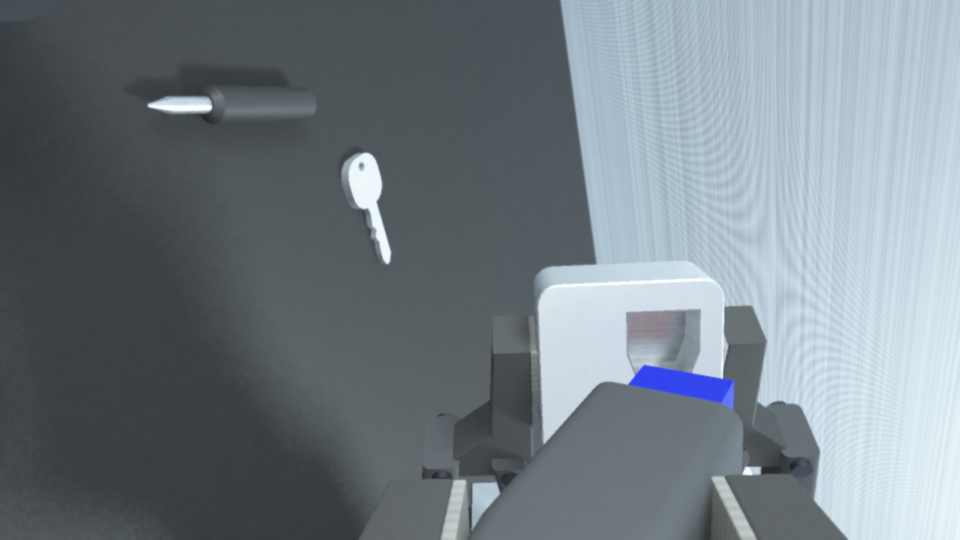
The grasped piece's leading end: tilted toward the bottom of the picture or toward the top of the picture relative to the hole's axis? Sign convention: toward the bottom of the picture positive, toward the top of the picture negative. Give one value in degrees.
-8

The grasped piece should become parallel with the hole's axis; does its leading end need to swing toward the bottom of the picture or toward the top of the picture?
Down

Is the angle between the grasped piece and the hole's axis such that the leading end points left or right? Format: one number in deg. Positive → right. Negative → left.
30

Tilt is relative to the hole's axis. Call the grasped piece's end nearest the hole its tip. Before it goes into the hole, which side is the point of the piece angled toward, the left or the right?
It's angled toward the right.

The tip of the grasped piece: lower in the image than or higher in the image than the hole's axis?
Higher

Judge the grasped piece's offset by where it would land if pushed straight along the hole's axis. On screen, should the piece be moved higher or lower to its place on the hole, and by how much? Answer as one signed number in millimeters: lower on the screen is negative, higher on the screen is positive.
-1 mm
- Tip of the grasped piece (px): (687, 411)
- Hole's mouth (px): (663, 346)
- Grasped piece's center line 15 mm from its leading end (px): (650, 471)
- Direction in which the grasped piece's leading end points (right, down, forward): [0.53, -0.33, 0.78]
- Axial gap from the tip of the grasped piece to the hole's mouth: 31 mm
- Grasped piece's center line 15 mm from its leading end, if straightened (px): (719, 464)
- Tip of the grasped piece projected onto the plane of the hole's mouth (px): (645, 341)
